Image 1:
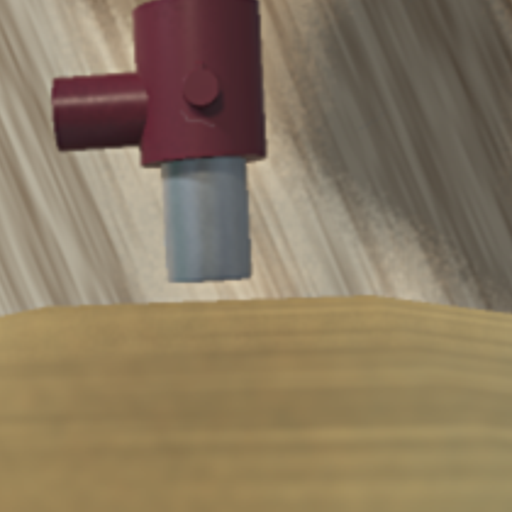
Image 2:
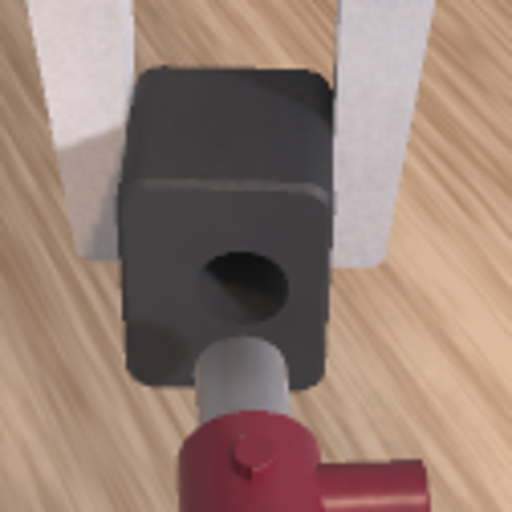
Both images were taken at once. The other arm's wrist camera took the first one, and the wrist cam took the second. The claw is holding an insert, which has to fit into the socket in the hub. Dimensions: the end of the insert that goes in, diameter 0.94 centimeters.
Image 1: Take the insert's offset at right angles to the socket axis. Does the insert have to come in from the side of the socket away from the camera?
Yes
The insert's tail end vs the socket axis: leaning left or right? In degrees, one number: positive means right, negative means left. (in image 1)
-6
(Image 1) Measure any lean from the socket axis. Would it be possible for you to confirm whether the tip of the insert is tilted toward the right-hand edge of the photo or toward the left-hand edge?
It is tilted toward the right-hand edge.
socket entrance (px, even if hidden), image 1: [206, 356]
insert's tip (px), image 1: [209, 280]
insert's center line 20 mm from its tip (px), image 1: [200, 98]
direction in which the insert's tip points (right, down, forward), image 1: [0.06, 1.00, 0.05]
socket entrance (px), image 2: [242, 288]
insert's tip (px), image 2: [239, 368]
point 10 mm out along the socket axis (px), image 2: [238, 352]
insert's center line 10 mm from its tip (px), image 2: [246, 438]
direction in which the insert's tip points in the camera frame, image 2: [-0.07, -0.70, 0.71]
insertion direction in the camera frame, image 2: [0.04, -0.69, 0.72]
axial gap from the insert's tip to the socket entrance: 8.0 mm
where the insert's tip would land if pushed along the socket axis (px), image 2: [242, 317]
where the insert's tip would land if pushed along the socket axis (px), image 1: [205, 352]
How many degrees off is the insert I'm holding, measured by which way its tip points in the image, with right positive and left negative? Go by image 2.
-6°
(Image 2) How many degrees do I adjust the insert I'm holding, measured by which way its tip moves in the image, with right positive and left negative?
6°
